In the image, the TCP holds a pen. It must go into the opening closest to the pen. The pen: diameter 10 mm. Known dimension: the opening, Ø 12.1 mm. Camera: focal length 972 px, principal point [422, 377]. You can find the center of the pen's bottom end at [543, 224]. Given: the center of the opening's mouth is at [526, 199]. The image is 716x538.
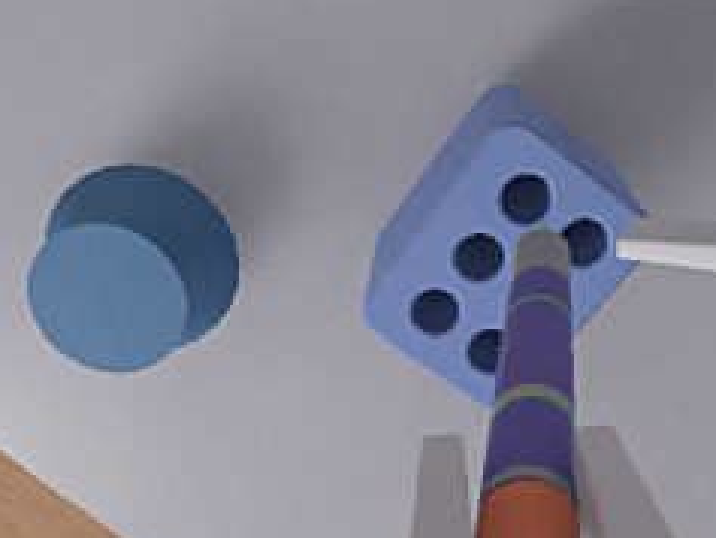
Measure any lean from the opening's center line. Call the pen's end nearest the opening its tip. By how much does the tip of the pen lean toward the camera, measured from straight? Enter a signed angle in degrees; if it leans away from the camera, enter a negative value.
-2.4°
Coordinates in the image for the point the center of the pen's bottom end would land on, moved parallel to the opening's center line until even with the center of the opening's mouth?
[527, 179]
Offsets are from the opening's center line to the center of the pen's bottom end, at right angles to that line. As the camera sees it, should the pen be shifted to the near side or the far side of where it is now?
the far side
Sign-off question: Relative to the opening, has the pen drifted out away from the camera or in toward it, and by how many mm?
In toward the camera, 4 mm
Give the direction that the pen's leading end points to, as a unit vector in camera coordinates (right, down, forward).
[0.13, -0.42, 0.90]
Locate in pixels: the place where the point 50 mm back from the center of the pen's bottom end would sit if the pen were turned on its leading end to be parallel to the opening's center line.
[574, 318]
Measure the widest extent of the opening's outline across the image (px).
52 px
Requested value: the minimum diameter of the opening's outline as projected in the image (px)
50 px
